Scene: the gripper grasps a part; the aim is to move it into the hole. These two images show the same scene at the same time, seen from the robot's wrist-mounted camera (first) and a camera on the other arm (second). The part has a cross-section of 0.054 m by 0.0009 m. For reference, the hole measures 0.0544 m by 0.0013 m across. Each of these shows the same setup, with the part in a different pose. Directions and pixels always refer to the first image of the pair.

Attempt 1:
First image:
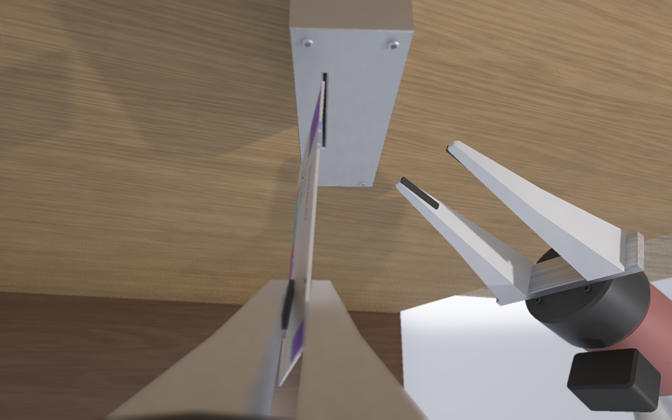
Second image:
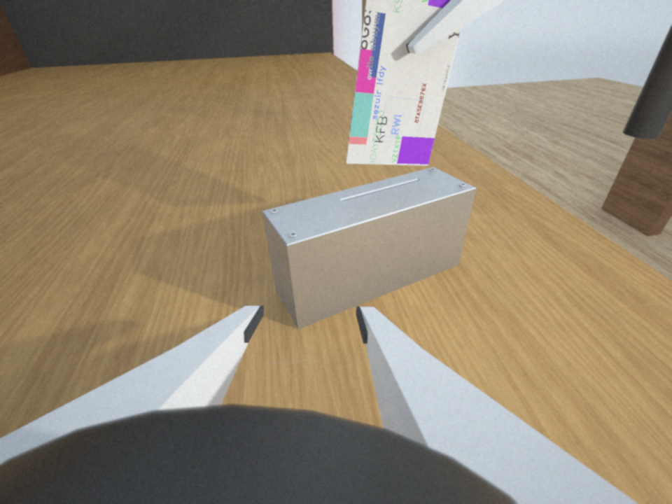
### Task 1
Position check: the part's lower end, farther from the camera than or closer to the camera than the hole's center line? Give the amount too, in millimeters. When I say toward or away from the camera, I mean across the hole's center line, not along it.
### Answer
7.3 mm closer

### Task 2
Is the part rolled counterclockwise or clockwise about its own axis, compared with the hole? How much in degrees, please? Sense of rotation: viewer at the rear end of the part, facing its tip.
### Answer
10° clockwise

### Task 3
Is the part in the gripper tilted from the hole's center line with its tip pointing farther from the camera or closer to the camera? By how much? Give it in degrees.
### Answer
10° farther

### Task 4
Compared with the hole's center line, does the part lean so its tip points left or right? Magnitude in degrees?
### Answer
3° right

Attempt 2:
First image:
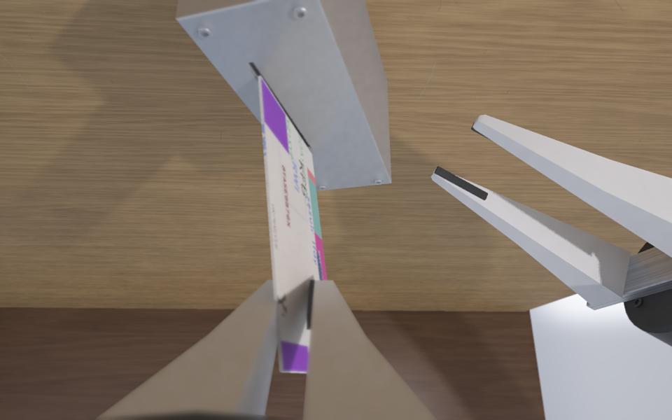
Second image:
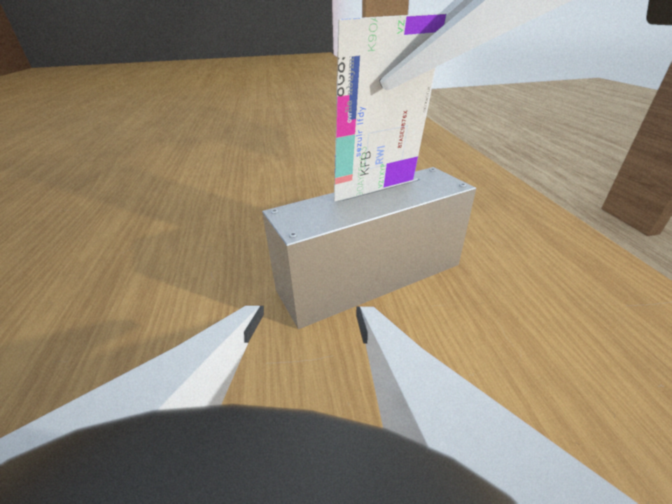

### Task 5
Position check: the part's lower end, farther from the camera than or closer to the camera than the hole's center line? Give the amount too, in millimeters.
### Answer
4.5 mm farther

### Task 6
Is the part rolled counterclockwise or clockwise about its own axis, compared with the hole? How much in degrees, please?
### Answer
1° clockwise

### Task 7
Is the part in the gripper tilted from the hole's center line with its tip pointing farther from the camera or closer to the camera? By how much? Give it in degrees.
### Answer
2° farther

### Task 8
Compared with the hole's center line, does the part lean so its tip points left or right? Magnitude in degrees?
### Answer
7° left
